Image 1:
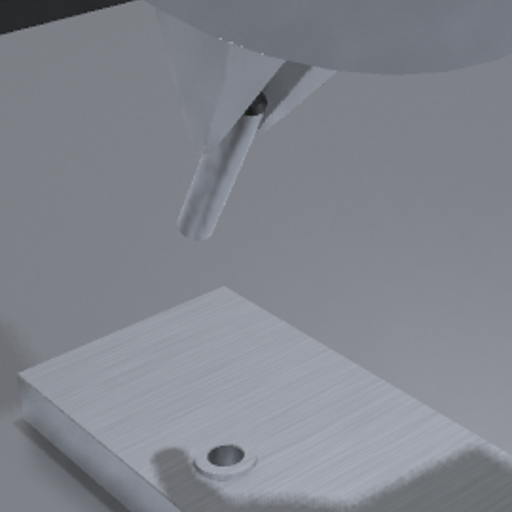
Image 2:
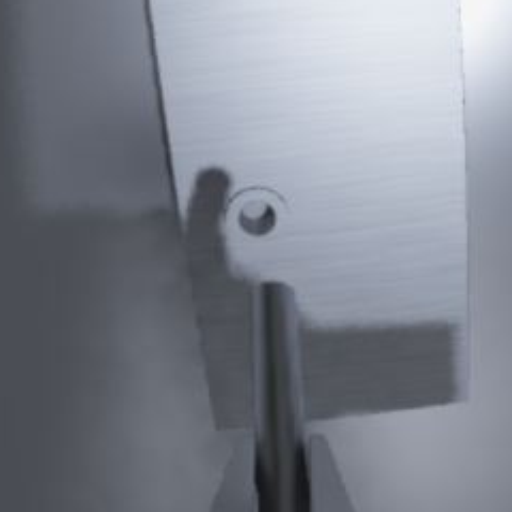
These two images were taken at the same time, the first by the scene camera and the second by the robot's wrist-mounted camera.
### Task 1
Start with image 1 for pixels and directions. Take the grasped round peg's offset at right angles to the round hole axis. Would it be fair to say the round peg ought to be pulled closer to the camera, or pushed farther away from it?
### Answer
pulled

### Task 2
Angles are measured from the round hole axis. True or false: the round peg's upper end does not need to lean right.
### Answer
true

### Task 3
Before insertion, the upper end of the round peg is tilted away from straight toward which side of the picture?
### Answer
Right

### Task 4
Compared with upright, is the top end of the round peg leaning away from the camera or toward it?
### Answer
toward

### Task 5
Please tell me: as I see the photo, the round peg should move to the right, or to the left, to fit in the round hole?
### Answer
To the right

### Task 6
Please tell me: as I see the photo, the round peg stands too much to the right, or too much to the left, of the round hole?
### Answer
Too much to the left

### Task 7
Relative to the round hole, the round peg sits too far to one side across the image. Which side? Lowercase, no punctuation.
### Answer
left
